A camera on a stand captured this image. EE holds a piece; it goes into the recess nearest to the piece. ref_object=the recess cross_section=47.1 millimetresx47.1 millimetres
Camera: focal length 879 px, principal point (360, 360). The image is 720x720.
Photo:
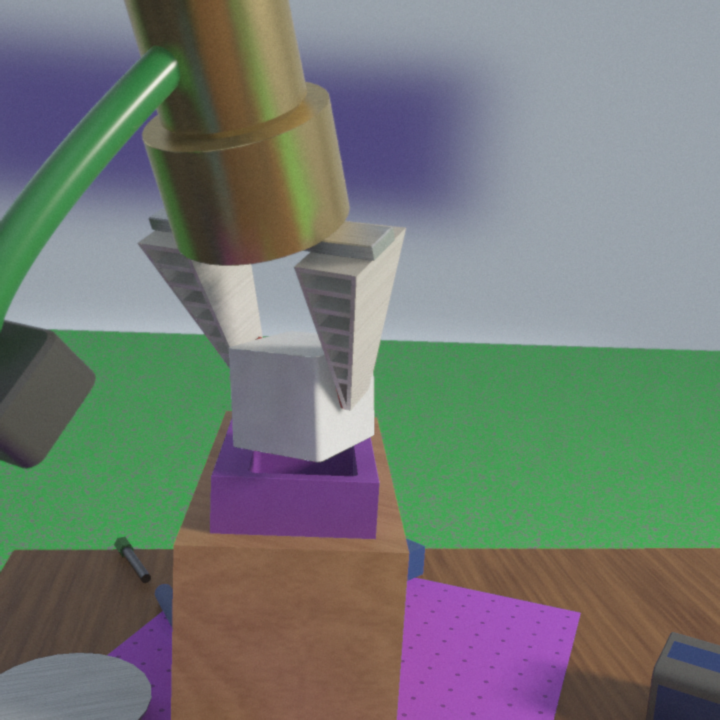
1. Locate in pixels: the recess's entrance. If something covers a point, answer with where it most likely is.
(304, 457)
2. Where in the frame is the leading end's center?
(305, 440)
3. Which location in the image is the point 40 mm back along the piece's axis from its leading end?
(302, 350)
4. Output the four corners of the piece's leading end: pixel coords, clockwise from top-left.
(230, 446), (292, 420), (376, 433), (319, 462)
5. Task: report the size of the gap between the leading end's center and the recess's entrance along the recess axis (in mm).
11.3 mm
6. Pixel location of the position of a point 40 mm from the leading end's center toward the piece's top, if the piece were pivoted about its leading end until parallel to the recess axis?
(309, 350)
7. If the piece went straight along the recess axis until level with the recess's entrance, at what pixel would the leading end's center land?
(303, 464)
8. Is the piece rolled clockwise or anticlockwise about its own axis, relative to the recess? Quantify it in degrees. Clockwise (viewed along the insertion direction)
Clockwise, 34°
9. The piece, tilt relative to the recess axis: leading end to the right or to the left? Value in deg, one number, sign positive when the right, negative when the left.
+4
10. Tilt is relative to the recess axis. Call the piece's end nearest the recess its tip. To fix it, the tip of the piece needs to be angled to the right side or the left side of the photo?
It needs to be angled to the left side.
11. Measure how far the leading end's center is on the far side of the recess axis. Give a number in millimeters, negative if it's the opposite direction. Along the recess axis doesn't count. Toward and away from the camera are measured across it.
-10.3
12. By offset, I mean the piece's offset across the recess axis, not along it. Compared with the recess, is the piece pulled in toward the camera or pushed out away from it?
Pulled in
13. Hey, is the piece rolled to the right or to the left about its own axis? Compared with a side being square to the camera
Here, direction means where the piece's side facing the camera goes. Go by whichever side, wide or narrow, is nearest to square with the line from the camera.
Left
